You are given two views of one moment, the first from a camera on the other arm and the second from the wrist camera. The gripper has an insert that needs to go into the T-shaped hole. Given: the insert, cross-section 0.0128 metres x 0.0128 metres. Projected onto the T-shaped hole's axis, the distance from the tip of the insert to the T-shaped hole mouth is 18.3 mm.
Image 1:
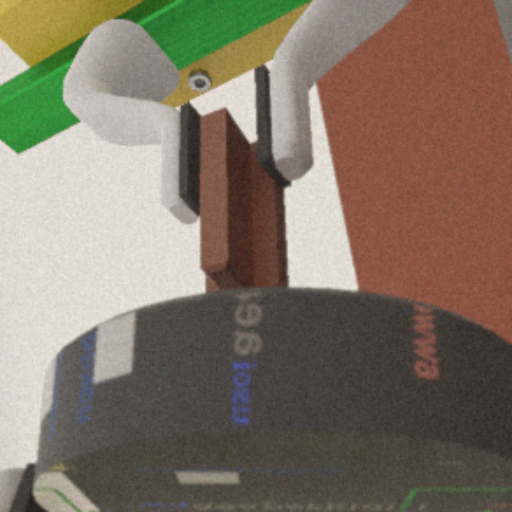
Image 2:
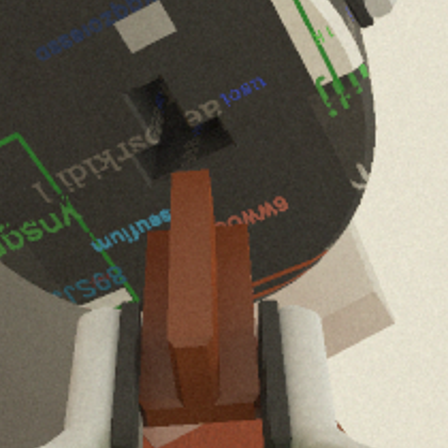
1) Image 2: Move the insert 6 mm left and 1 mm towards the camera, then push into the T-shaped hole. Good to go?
No. Swing the insert's back end 5 deg left and 3 deg towards the camera, pivoting on its leading end. Twist it 24 deg counterclockwise, as seen from its back end. Then make that move, and push it straight in.
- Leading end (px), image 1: [234, 291]
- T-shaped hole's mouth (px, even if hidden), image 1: [256, 393]
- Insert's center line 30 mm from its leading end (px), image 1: [231, 138]
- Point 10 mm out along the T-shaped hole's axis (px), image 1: [257, 327]
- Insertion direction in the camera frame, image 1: [0.00, 0.95, -0.31]
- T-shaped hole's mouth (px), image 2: [167, 127]
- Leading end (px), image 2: [195, 210]
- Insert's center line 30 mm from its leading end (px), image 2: [196, 380]
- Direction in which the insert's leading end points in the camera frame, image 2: [-0.01, -0.64, 0.76]
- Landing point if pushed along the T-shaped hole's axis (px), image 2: [205, 141]
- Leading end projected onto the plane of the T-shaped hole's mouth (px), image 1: [231, 404]
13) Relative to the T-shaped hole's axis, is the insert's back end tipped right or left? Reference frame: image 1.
Left
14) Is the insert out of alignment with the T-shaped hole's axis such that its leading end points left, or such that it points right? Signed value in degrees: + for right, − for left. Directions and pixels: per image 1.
2
